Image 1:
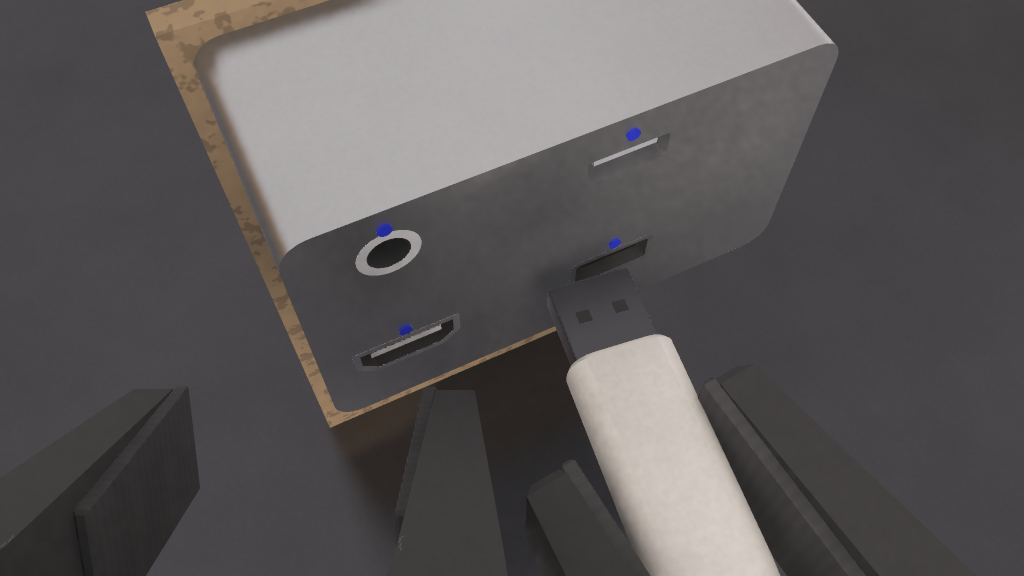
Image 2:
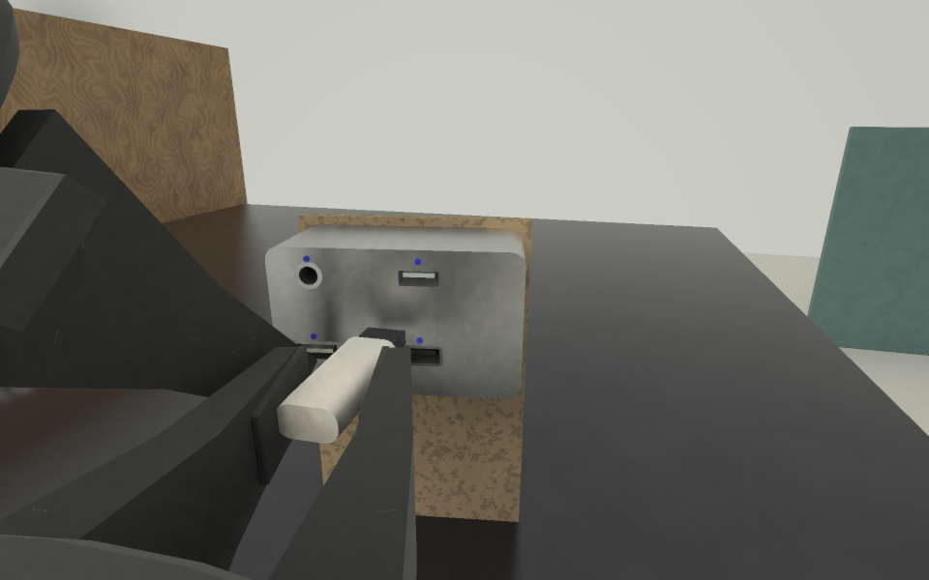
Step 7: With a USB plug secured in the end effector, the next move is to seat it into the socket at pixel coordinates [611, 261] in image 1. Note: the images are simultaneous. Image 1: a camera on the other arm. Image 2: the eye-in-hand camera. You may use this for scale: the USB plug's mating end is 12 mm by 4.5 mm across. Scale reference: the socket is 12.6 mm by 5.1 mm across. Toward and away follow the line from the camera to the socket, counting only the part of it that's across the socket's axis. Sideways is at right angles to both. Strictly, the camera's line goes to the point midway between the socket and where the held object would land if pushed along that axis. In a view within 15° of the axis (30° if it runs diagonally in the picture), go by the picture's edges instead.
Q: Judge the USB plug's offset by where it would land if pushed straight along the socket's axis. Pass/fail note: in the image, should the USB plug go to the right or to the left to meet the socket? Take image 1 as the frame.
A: To the right
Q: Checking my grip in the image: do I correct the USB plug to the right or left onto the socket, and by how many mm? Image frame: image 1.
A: Right, 5 mm
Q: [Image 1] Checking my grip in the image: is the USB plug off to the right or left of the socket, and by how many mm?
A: Left, 5 mm
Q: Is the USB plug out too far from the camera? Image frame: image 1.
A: No
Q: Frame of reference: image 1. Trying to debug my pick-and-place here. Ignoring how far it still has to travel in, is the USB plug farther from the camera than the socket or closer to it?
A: Closer
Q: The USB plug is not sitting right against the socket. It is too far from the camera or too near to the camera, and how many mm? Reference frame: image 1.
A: Too near to the camera, by 12 mm.
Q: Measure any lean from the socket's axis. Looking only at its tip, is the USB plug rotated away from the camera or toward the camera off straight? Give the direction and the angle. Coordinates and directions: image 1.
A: Away from the camera, 3°
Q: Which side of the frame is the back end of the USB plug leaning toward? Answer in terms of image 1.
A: Left
